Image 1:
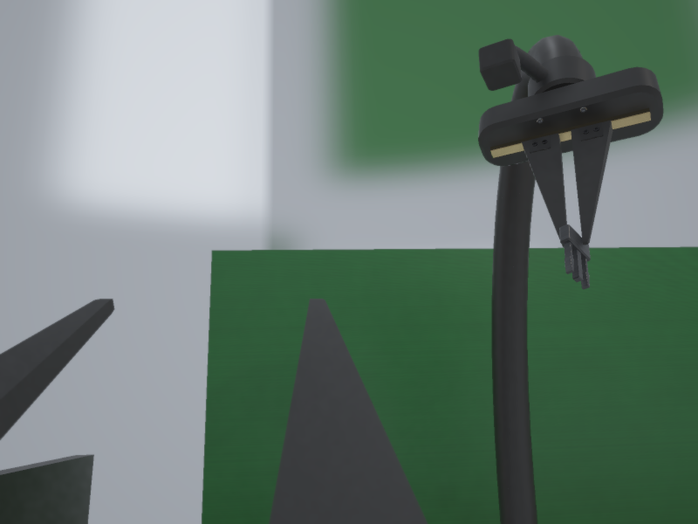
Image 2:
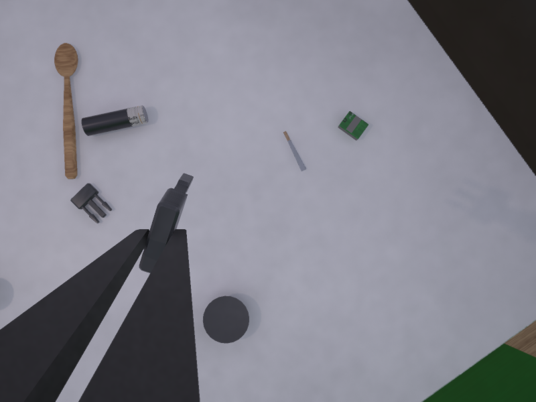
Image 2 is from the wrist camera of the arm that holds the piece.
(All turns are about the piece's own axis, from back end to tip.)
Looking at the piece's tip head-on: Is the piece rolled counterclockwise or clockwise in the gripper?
counterclockwise

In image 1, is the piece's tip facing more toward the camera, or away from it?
toward

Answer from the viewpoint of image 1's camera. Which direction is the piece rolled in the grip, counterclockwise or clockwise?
counterclockwise
